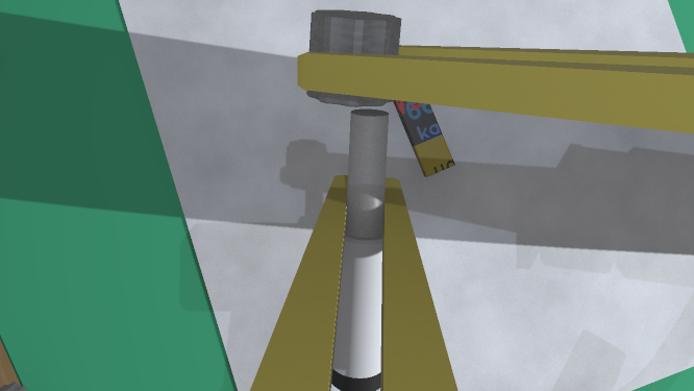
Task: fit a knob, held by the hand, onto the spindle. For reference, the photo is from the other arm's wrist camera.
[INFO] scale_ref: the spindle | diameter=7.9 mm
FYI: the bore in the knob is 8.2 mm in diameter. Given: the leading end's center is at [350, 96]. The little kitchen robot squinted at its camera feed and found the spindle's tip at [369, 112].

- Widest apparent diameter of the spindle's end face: 38 px
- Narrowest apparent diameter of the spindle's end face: 7 px
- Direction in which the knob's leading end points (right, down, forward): [-0.07, 0.97, 0.22]
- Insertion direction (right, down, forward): [-0.04, 0.98, 0.17]
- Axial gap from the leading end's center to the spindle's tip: 3.0 mm
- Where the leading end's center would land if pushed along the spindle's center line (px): [349, 110]
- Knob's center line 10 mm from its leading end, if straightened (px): [352, 48]
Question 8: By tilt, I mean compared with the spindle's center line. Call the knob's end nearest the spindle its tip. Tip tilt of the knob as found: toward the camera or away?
As found, the tip is tilted 3° away from the camera.
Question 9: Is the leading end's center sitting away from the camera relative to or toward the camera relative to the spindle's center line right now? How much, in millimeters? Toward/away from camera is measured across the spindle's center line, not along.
0.8 mm away
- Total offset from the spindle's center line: 4.3 mm
